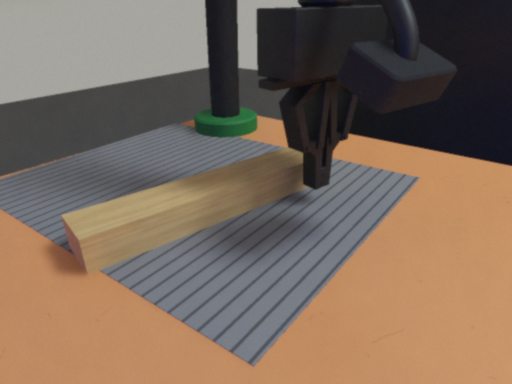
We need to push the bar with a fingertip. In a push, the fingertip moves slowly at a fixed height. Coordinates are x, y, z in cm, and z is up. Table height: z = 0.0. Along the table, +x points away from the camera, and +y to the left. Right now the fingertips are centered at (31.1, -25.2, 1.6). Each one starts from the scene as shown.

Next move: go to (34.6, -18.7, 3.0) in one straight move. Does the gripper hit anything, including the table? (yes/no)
yes

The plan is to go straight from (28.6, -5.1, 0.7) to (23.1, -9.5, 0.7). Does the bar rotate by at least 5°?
Yes.

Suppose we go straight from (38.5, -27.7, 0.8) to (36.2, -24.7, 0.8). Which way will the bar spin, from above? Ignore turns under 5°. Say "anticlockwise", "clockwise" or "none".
none

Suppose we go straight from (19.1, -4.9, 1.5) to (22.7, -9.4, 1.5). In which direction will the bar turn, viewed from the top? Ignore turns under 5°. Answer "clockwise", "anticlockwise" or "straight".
straight

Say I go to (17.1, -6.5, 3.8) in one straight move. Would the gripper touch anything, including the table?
No.

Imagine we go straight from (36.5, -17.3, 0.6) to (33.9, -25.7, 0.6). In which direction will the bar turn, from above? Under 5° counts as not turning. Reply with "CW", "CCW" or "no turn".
CW

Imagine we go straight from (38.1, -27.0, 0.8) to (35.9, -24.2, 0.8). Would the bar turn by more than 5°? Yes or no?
No

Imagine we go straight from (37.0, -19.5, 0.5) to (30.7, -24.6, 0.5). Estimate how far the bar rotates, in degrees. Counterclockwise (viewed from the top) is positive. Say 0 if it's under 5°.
-32

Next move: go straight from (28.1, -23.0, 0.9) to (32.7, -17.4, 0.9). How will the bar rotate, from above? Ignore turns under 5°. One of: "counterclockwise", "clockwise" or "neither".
counterclockwise

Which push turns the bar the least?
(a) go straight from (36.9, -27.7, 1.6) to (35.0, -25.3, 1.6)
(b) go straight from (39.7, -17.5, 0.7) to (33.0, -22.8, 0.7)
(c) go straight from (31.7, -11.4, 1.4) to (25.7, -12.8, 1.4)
(a)

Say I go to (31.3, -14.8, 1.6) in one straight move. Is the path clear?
No

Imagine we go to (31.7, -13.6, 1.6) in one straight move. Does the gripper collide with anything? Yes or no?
Yes

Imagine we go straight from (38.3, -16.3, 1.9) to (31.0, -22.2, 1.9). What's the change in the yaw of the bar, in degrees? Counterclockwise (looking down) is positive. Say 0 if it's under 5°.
-25
